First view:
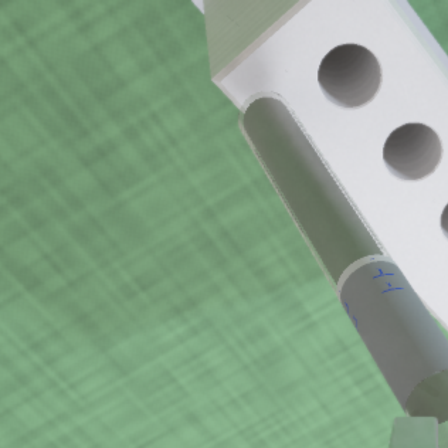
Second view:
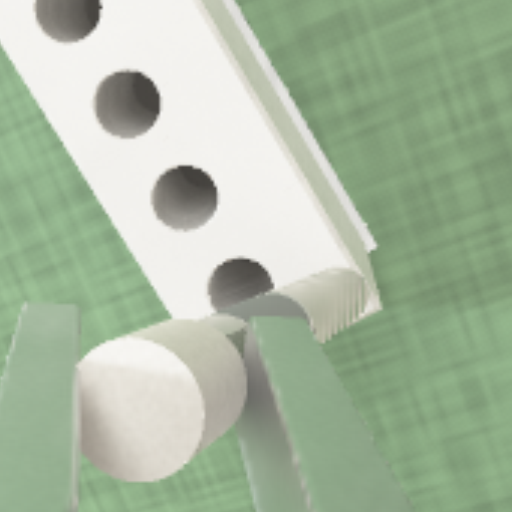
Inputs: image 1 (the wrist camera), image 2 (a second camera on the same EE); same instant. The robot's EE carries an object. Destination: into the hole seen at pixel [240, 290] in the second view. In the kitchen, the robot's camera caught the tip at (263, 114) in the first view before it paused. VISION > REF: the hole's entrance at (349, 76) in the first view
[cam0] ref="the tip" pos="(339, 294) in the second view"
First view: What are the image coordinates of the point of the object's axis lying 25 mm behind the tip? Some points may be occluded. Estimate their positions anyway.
(309, 188)
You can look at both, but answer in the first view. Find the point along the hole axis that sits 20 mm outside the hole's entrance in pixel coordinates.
(366, 116)
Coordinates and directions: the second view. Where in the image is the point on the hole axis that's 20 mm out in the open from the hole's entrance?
(233, 321)
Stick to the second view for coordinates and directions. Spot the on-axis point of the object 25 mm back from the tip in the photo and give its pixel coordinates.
(312, 310)
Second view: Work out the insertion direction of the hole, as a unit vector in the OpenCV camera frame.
[0.23, -0.32, 0.92]
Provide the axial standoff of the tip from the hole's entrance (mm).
7.5
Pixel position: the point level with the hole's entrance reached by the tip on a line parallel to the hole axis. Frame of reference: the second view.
(337, 283)
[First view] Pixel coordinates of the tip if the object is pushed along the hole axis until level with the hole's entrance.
(260, 99)
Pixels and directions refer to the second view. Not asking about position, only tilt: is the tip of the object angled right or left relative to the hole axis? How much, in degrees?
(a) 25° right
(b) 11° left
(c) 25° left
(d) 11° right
d
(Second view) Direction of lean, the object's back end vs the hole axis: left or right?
Left
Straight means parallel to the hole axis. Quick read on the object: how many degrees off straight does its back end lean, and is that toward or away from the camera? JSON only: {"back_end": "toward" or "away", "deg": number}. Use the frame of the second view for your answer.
{"back_end": "toward", "deg": 10}
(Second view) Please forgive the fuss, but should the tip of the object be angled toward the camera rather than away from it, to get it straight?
Yes
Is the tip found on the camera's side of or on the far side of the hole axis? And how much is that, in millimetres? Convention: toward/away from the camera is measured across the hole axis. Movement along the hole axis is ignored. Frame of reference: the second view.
1.7 mm to the camera's side
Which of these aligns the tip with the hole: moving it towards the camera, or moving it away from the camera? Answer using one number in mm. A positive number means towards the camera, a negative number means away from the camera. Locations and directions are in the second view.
-1.7
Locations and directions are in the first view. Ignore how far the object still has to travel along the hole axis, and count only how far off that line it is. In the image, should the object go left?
No
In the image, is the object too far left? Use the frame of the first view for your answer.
Yes
